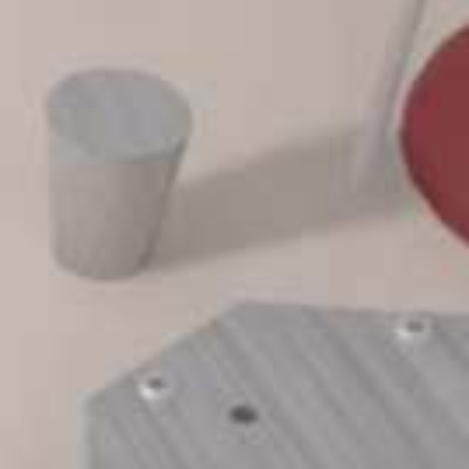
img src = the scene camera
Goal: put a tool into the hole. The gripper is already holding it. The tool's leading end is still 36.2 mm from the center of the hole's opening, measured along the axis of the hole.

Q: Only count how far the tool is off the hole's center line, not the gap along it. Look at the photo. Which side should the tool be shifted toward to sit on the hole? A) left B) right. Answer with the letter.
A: A

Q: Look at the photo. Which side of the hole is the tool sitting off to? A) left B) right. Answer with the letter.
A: B
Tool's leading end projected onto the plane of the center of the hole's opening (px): (314, 399)
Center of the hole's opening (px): (244, 414)
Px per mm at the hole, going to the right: 7.7

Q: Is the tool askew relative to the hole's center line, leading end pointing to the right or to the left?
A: Left

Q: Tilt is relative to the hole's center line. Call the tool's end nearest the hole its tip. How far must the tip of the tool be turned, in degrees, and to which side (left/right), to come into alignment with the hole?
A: 4.6 degrees, right

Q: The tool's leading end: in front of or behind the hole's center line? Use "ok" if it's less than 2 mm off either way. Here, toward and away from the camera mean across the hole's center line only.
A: Behind

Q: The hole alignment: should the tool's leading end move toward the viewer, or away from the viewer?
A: Toward
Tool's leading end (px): (356, 187)
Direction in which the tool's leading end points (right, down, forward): [-0.10, 0.78, 0.62]
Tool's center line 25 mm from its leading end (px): (405, 26)
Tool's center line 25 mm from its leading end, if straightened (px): (388, 25)
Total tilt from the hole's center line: 4.7°
